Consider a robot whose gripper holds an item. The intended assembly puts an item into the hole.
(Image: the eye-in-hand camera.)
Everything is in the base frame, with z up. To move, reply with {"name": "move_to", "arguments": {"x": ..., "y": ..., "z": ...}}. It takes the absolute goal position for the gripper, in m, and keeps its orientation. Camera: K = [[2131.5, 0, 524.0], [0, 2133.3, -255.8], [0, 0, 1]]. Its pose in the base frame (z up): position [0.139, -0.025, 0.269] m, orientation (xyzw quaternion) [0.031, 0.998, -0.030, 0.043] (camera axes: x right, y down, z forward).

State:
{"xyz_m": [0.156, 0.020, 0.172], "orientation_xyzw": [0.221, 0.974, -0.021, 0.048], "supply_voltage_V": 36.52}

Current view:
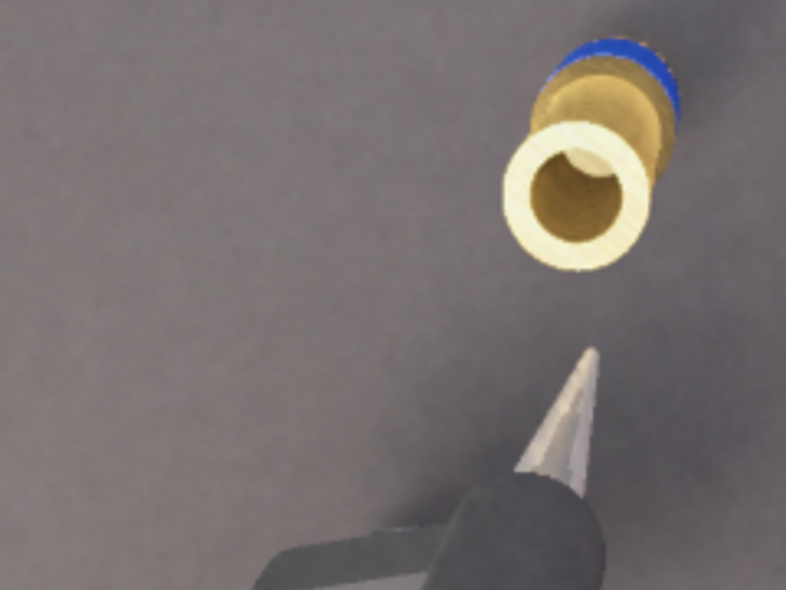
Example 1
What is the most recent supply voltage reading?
36.52 V
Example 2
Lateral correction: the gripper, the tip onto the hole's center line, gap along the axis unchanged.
{"name": "move_to", "arguments": {"x": 0.157, "y": 0.009, "z": 0.172}}
